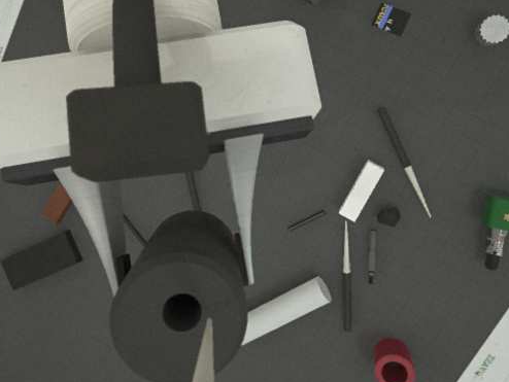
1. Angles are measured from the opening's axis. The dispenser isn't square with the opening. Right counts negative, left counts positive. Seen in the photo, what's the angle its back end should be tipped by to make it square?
-2°
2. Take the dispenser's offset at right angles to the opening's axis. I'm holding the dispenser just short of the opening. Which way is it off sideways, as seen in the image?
Right.
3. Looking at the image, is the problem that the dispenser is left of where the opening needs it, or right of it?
It's right of it.
